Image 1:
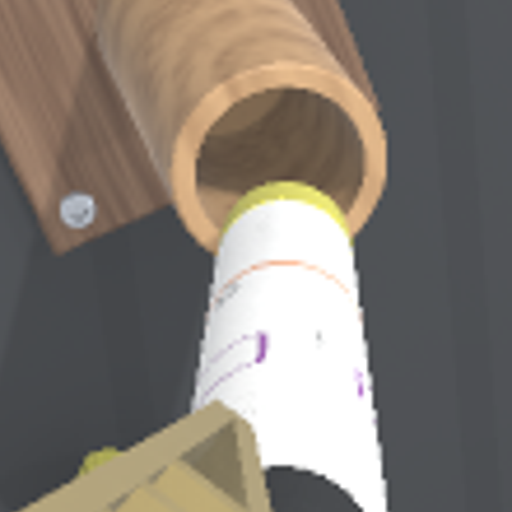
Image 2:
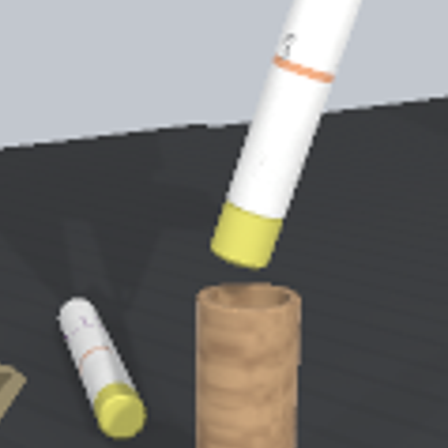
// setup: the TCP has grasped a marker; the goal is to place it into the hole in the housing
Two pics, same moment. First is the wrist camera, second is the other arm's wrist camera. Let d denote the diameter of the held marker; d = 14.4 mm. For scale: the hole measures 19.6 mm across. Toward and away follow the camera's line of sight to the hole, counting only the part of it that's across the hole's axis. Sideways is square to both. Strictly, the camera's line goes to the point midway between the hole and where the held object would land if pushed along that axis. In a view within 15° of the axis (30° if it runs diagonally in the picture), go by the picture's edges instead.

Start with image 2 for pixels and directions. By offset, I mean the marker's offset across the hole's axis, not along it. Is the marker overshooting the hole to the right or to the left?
left
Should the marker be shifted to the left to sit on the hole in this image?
No
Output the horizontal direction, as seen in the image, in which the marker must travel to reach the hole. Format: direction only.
right
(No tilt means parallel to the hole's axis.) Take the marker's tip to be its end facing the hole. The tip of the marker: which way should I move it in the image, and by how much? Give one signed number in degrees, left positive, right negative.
-17.3°
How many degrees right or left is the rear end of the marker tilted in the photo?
17.3° right.
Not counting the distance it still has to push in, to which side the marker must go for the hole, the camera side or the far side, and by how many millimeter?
To the camera side, 5.1 mm.
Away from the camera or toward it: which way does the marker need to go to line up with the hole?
toward
